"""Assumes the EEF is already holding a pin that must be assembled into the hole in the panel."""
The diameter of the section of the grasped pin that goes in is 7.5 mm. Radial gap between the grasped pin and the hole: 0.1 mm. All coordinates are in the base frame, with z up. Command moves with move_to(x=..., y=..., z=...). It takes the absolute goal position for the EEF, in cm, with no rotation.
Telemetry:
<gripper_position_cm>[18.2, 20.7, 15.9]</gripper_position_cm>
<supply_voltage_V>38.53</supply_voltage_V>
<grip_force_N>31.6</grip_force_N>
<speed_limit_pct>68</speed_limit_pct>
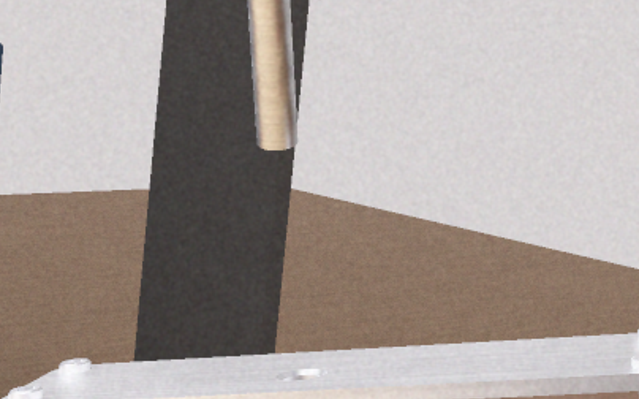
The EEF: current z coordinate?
15.9
